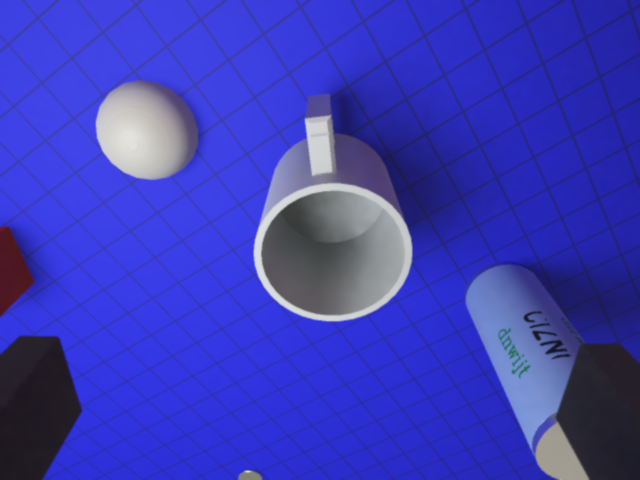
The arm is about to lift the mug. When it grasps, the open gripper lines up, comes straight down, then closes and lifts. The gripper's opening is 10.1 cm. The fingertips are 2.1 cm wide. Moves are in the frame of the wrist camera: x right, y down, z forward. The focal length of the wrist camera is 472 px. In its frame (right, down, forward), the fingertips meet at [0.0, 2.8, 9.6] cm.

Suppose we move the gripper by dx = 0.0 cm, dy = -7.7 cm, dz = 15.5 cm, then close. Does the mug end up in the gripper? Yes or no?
Yes

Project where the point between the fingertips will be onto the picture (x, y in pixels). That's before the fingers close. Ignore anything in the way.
[320, 148]

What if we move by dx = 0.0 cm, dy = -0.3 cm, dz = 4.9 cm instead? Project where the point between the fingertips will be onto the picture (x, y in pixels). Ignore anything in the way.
[319, 323]
